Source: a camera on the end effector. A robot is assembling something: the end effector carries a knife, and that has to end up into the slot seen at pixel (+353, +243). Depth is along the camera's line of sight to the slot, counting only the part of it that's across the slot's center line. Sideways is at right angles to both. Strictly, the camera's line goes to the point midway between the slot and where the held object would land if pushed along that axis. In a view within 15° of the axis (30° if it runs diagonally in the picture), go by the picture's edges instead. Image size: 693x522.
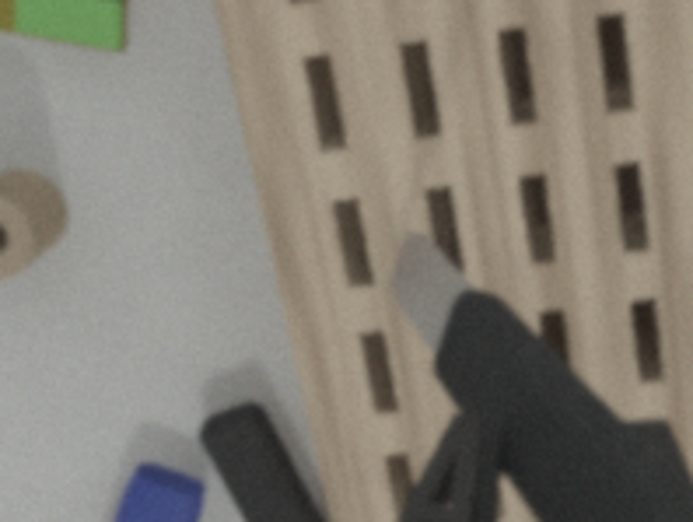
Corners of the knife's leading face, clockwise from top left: (406, 230), (409, 230), (392, 282), (389, 281)
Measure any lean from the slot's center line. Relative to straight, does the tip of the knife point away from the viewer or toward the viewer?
away
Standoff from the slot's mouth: 2 mm
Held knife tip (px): (399, 256)
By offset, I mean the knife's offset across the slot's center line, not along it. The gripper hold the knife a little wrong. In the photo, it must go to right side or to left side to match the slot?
Left side
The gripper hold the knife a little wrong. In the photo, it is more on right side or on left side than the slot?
Right side
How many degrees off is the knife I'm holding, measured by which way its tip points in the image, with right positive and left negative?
-17°
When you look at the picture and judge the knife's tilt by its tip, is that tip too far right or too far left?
The tip is too far left.
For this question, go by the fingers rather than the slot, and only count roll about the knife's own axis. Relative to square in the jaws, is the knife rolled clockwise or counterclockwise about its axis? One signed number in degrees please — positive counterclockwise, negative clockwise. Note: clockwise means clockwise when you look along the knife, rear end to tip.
-20
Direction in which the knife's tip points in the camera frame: [-0.31, -0.34, 0.89]
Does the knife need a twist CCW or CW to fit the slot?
It needs a 29° twist CCW.
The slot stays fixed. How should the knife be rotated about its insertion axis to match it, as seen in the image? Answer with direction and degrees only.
counterclockwise 29 degrees
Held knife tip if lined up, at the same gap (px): (350, 247)
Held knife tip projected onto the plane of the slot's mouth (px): (401, 252)
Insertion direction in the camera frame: [0.04, -0.38, 0.92]
